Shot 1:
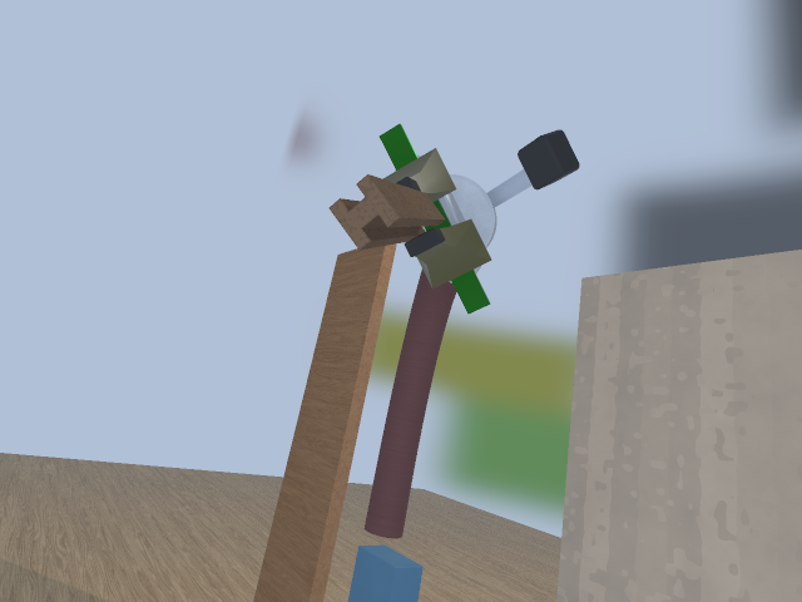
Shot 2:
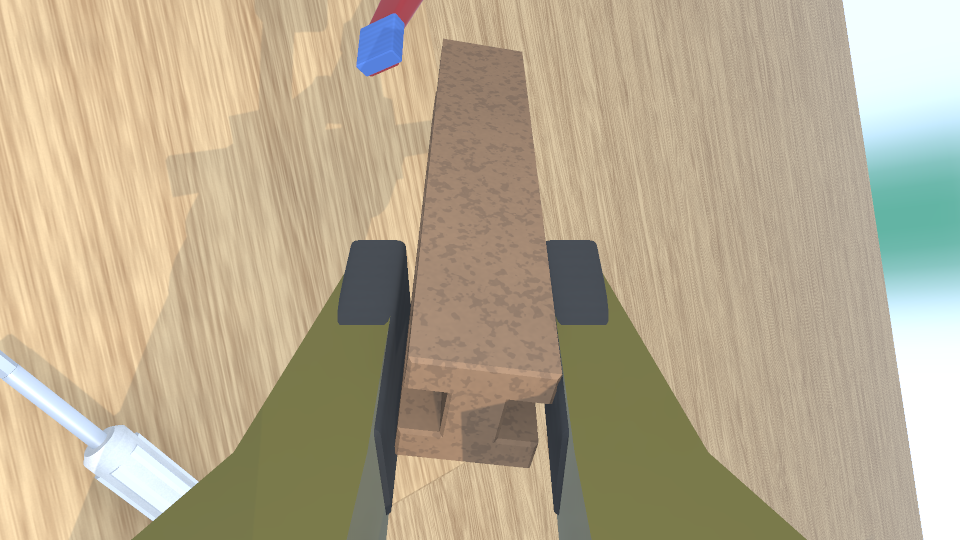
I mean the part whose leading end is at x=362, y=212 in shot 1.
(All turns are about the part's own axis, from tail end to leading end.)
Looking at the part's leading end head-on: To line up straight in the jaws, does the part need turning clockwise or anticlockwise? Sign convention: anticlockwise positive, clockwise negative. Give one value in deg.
-10

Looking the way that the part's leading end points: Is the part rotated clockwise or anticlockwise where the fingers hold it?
clockwise

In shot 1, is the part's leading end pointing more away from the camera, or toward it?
toward
